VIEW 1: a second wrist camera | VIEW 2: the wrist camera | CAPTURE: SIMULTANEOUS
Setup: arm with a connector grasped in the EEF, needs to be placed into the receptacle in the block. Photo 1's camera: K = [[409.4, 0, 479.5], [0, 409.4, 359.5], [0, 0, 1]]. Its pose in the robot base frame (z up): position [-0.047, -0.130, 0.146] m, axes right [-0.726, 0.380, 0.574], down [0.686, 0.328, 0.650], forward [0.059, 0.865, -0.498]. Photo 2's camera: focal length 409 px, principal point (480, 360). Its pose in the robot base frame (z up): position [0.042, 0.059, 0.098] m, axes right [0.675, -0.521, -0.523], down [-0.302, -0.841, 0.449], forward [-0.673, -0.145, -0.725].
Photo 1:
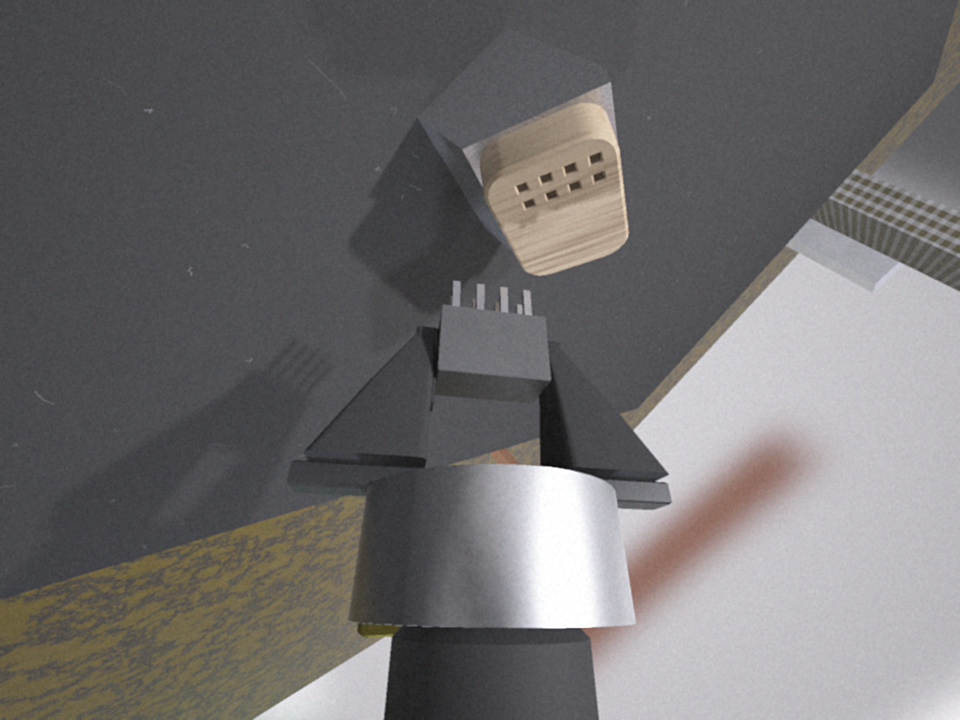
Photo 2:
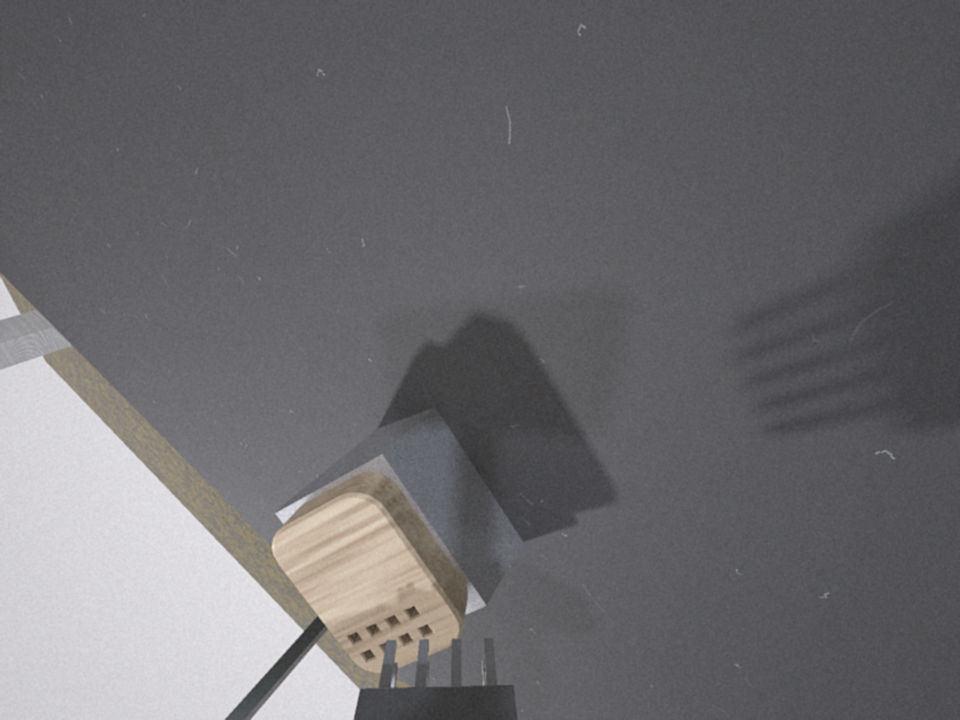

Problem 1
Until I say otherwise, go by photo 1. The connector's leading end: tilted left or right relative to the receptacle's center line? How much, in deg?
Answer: right, 5°
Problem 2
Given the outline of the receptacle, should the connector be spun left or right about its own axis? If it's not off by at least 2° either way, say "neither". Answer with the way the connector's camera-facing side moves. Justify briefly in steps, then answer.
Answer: Across its leading end, its midline runs from (451, 290) to (525, 300)
Matched to the receptacle, that would run from (455, 304) to (525, 285)
So it's rolled about 34° right
Answer: left
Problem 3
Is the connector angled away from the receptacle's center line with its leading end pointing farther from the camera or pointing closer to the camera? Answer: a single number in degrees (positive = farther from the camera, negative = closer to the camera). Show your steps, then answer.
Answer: Leading end at (489, 295)
30 mm back along its center line: (489, 370)
If it were straight, that would be at (501, 375)
The difference has a component of 5.5 px closer to the camera
At about 1.23 px/mm, that's 5.5 / 1.23 = 4.5 mm
Its tail end leans asin(4.5 / 30) = 9° that way, so its leading end points farther from the camera
Answer: 9
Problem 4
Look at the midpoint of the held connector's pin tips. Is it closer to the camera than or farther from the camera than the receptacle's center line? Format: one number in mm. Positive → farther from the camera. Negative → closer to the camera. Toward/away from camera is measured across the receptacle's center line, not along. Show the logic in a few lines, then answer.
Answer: Photo 1: leading end at (489, 295), receptacle at (560, 183)
Photo 2: leading end at (440, 653), receptacle at (389, 634)
Let g be the gap along the axis, d the offset away from photo 1's camera, and s the offset to the right in photo 1
s ≈ -30.8 mm
In photo 1 it looks 26.3 mm out along the axis: 0.72 g + 0.69 d + 0.1 s = 26.3
In photo 2 it looks 0.0 mm out along the axis: 0.76 g - 0.49 d + 0.42 s = 0.0
Solving: g = 26.6 mm, d = 14.8 mm
Answer: 14.8
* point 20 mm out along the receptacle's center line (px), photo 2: (368, 695)
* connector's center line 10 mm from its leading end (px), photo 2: (438, 697)
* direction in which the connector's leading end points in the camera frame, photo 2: [-0.04, -0.33, 0.94]
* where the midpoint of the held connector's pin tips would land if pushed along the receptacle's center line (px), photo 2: (456, 575)
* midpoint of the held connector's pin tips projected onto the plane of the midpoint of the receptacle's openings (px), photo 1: (480, 235)
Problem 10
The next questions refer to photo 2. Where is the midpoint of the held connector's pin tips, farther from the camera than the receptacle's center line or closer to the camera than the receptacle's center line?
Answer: closer
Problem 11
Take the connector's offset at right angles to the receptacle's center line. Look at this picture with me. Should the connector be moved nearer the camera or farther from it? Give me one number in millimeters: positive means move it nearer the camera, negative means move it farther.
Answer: -30.5 mm
